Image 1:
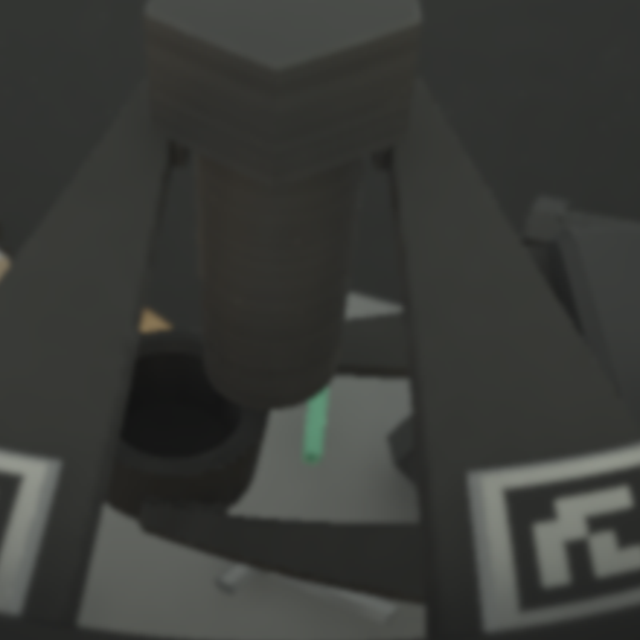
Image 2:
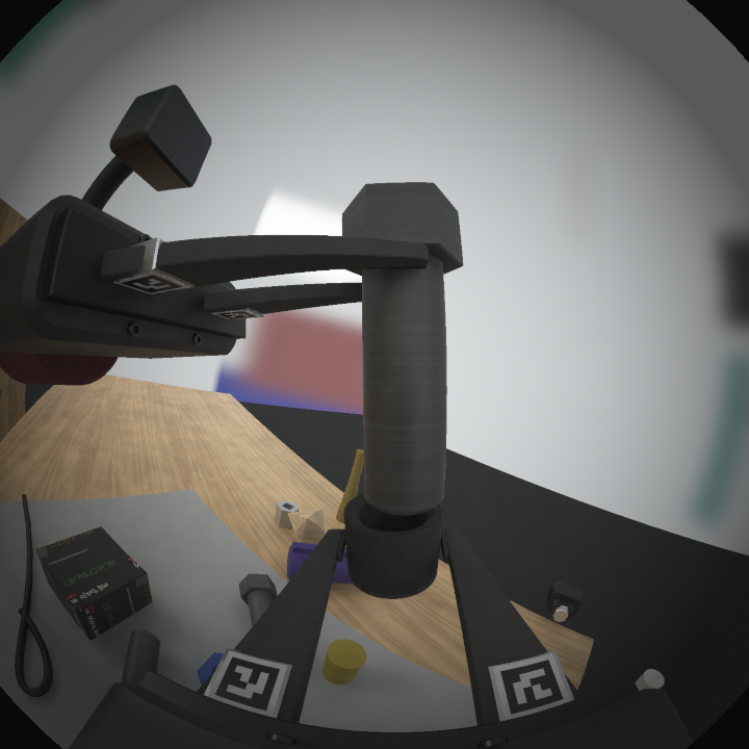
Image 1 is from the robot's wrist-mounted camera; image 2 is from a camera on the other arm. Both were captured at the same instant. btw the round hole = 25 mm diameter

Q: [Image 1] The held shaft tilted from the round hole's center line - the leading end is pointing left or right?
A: Right

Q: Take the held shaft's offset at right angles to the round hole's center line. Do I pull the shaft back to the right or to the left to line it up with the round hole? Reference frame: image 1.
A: left

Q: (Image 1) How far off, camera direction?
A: 3 mm too far from the camera.

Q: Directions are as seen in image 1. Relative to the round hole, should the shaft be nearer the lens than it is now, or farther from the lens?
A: Nearer
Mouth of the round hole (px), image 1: (173, 398)
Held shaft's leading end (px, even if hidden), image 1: (271, 364)
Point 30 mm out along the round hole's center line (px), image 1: (178, 314)
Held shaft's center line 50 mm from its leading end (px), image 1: (279, 181)
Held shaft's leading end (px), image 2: (404, 501)
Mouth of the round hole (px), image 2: (393, 508)
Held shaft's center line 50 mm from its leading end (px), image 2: (403, 323)
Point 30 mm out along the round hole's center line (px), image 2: (393, 427)
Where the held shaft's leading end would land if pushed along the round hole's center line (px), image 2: (403, 534)
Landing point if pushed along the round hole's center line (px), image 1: (264, 394)
